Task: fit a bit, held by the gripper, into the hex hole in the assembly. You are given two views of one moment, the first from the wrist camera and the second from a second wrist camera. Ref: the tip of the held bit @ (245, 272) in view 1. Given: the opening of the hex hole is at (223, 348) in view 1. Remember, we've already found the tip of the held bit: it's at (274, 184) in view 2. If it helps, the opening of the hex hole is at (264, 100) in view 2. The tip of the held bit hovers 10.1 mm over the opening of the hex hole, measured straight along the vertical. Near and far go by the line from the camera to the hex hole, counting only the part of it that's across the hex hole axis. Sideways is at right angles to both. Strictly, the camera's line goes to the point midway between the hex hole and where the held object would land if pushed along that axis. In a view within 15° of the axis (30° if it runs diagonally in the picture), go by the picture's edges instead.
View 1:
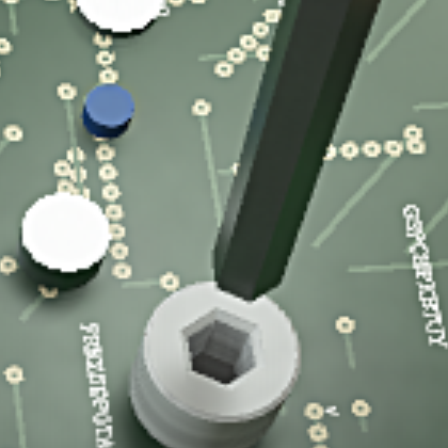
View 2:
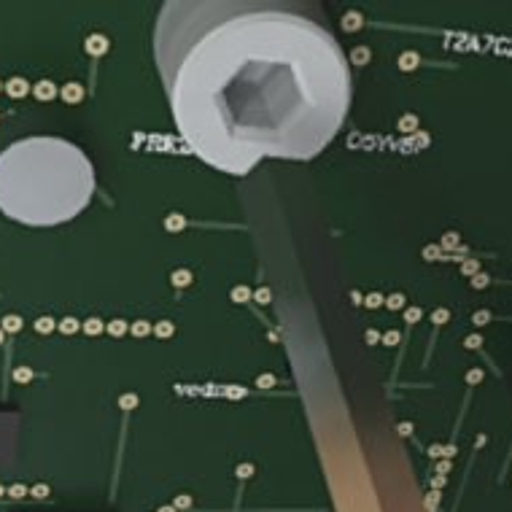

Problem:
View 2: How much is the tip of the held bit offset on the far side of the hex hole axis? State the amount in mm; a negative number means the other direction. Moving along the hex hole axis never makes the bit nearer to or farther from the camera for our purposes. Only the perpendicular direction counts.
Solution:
-0.7
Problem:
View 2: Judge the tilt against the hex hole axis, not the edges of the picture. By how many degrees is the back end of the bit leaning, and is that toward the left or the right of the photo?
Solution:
2°, toward the left.
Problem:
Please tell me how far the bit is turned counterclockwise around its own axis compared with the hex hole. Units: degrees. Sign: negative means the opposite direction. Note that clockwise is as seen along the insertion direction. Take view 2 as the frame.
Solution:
-2
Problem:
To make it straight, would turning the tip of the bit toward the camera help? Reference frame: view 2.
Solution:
No
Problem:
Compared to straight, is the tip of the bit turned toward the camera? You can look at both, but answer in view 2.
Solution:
Yes
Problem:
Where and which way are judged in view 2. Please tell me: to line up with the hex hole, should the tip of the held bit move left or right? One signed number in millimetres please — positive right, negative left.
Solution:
+1.5
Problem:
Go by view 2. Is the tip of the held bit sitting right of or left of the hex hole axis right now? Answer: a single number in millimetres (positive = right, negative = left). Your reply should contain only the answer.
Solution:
-1.5
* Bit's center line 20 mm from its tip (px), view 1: (288, 135)
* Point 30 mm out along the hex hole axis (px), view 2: (374, 378)
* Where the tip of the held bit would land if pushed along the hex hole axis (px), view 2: (242, 99)
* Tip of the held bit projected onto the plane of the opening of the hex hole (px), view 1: (219, 330)
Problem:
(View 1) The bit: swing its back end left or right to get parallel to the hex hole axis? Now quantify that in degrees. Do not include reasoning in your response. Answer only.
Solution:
Right, 3°
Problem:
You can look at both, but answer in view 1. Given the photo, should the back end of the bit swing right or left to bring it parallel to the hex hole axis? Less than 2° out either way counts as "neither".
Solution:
Right
